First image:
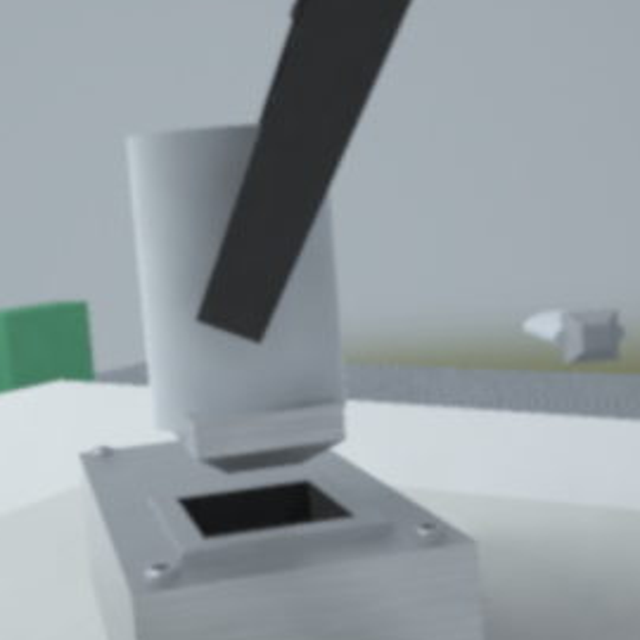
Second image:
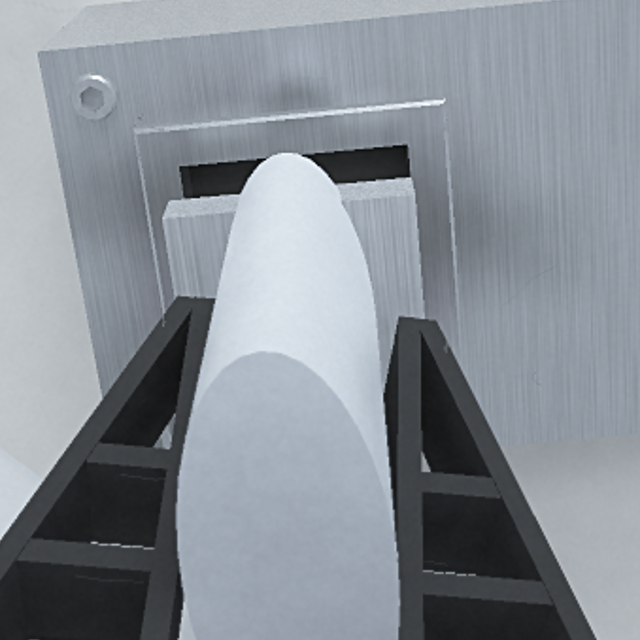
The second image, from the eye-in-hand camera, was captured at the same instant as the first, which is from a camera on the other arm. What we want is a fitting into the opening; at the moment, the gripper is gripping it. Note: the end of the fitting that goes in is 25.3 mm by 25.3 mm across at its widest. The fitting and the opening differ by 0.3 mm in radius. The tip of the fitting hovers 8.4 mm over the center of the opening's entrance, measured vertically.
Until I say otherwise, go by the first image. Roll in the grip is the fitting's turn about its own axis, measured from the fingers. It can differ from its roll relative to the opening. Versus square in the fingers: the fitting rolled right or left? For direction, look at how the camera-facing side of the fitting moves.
right
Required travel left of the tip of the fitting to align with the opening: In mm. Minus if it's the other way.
-0.3
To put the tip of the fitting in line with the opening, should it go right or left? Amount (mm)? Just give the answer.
0.3 mm right
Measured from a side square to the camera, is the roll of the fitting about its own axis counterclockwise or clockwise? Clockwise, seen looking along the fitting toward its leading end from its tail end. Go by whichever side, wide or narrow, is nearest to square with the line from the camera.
counterclockwise
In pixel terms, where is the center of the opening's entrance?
[260, 506]
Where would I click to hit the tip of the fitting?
[255, 460]
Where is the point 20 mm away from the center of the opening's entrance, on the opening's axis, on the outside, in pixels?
[251, 395]
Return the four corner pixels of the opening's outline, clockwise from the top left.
[175, 498], [308, 479], [356, 516], [204, 539]
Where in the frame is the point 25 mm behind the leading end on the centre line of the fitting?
[243, 320]
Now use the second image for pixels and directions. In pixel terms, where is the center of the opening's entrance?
[305, 263]
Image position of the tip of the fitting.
[303, 286]
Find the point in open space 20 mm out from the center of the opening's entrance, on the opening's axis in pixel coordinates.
[302, 329]
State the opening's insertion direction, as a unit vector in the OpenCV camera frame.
[-0.01, -0.40, 0.92]
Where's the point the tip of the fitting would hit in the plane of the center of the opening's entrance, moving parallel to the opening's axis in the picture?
[305, 261]
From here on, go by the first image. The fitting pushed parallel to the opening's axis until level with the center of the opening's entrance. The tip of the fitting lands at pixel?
[259, 507]
